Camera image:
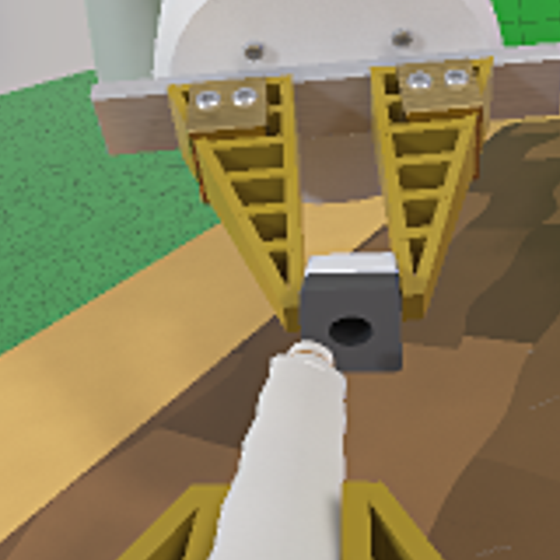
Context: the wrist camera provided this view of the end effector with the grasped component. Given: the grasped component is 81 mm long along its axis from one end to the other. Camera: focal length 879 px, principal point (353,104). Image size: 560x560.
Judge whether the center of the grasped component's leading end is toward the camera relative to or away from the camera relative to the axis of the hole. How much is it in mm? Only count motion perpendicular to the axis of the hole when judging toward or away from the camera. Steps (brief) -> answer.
Tip at (311,356), hole at (350,331)
Gap along the axis ≈ 11.3 mm
Pushed straight in, it lands at (316,331)
Its miss has a component of 4.2 px away from the camera
Scale that way ≈ 5.71 px/mm
Offset = 4.2 / 5.71 = 0.7 mm
=> Away, 0.7 mm
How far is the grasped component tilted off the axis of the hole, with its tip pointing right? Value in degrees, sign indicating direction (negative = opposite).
-1
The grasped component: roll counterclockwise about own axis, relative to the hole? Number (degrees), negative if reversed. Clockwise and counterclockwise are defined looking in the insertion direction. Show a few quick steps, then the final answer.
Across its tip, its midline runs from (290,350) to (333,363)
Matched to the hole, that would run from (289,357) to (334,356)
So it's rolled about 20° clockwise
=> -20
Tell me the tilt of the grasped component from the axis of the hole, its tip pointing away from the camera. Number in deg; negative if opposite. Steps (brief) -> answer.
If it were straight, the grasped component would be seen about 22° from end-on
It's seen about 15° from end-on
Its tail end leans 22 - 15 = 7° toward the camera, so its tip points away from the camera
=> 7
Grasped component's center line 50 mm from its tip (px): (288,490)
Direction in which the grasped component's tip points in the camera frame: [0.00, 0.02, 1.00]
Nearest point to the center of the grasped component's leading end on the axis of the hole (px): (348,357)
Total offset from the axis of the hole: 5.8 mm
